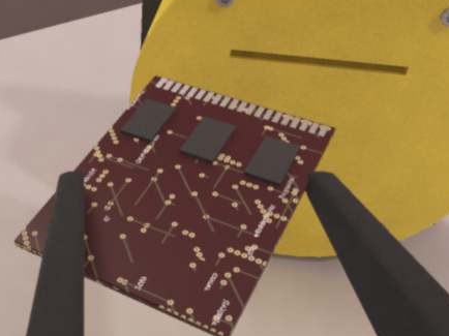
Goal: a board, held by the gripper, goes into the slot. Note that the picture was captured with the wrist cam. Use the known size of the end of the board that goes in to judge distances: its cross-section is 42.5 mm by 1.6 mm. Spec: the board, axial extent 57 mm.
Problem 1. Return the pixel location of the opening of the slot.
(316, 62)
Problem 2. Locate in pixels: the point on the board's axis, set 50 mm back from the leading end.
(133, 258)
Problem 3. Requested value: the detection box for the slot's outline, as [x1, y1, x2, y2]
[229, 49, 408, 75]
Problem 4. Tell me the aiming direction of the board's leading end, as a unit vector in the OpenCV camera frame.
[0.51, -0.64, 0.57]
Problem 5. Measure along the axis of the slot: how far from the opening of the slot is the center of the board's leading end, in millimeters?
27.3 mm
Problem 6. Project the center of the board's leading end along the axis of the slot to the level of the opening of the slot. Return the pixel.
(247, 50)
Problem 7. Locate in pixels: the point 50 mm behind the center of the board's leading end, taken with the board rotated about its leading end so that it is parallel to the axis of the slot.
(218, 251)
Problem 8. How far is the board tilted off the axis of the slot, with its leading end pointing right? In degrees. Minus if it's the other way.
18
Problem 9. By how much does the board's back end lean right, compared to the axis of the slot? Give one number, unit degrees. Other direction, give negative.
-18
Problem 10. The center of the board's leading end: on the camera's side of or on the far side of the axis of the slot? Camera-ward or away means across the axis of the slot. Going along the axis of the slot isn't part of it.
Camera's side
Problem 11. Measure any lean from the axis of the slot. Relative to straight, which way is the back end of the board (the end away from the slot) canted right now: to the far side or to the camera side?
Far side
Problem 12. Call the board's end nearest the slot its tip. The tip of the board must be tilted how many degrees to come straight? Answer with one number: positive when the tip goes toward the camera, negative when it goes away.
-7°
